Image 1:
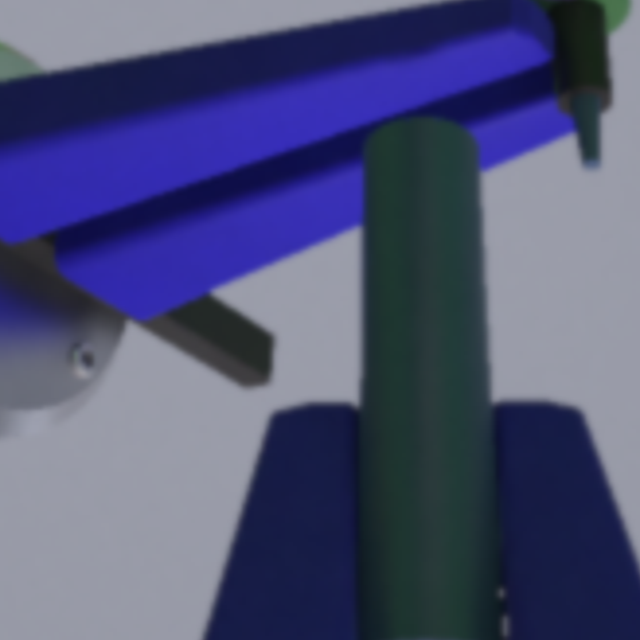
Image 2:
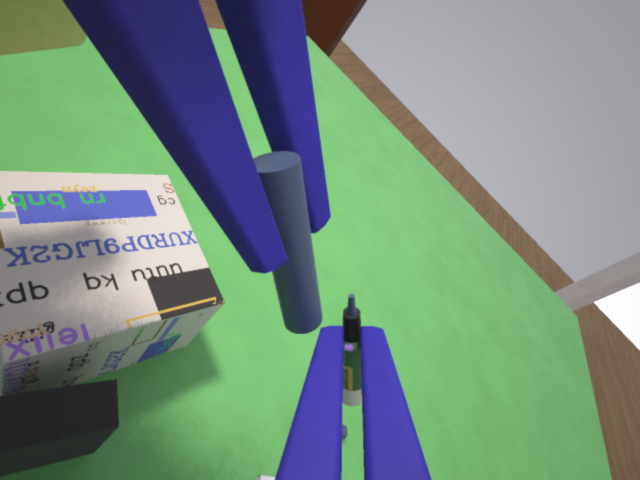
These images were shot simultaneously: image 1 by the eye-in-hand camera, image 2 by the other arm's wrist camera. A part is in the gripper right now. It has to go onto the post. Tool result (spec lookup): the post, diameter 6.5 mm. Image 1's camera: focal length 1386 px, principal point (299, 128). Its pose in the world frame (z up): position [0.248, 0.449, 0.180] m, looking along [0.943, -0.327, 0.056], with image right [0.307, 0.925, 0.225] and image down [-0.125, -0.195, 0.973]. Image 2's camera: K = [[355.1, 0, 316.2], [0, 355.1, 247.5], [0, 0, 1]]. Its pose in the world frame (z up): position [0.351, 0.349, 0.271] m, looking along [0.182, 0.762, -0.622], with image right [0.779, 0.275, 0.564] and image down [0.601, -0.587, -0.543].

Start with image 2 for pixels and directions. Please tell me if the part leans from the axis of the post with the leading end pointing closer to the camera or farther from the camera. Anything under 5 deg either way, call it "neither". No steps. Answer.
neither

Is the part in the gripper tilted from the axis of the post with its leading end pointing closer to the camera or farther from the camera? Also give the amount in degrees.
1.0 deg closer

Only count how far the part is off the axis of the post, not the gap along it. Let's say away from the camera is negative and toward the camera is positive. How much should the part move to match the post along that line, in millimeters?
-11 mm

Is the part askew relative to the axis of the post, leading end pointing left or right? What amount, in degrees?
2.5 deg right

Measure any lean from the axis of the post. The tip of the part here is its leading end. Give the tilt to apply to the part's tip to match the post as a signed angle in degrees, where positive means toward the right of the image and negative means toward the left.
-2.5°
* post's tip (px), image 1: (592, 165)
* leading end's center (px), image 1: (421, 149)
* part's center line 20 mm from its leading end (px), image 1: (424, 330)
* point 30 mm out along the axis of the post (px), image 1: (623, 446)
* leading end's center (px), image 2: (303, 319)
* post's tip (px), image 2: (351, 295)
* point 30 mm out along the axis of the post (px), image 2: (350, 215)
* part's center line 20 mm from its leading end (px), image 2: (293, 266)
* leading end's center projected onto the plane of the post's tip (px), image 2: (303, 323)
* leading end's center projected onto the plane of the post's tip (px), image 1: (420, 134)
